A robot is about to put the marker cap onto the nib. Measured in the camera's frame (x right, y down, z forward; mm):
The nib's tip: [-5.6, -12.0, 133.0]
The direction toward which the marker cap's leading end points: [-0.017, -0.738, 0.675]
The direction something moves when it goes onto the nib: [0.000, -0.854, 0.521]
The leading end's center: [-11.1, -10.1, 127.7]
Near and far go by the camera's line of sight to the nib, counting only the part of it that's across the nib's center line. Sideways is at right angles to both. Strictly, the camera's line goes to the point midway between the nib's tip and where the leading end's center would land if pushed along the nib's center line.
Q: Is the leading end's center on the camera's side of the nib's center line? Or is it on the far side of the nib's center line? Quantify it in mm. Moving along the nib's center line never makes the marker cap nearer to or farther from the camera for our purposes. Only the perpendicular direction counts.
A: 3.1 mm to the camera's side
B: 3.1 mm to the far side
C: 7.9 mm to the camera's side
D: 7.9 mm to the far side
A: A
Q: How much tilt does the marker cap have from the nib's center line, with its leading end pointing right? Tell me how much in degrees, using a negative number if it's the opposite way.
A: 0
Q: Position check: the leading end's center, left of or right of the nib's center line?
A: Left
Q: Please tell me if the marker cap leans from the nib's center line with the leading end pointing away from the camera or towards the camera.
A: Away
